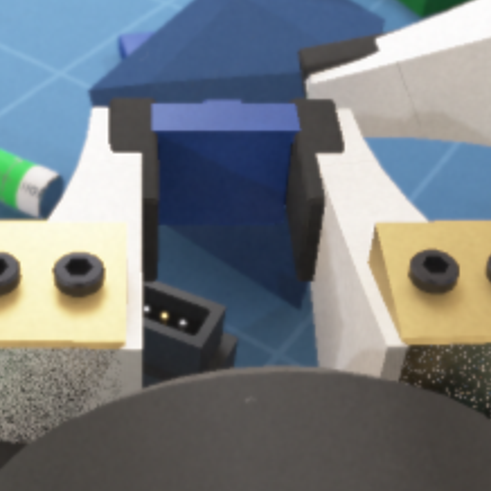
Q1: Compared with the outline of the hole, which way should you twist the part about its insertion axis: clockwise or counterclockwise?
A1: Twist it clockwise.

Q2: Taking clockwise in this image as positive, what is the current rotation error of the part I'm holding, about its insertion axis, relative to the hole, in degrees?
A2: -26°

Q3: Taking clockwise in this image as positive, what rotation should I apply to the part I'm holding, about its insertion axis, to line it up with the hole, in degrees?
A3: +26°

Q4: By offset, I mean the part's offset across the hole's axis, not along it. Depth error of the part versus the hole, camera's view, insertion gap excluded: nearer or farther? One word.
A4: farther

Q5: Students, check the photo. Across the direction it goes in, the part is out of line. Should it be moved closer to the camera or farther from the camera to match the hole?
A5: Closer

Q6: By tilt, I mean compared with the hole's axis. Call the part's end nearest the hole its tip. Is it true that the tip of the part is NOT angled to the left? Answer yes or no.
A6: yes

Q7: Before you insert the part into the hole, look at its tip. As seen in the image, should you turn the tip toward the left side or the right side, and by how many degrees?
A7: The left side, 2 degrees

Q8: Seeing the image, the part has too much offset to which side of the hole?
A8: The right

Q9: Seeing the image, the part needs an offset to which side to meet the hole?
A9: The left
